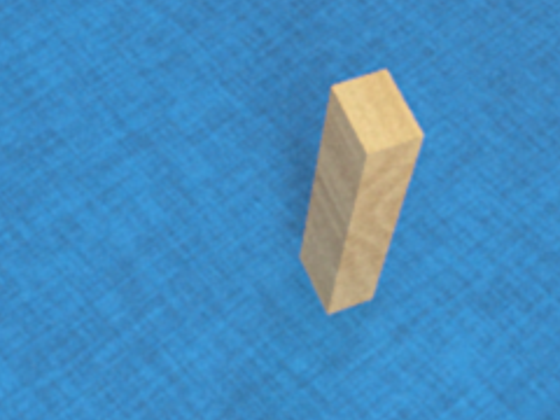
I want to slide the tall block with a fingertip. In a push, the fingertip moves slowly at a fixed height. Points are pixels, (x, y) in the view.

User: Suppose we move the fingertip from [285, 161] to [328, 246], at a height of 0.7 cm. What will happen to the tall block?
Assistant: It slides along with almost no turn.
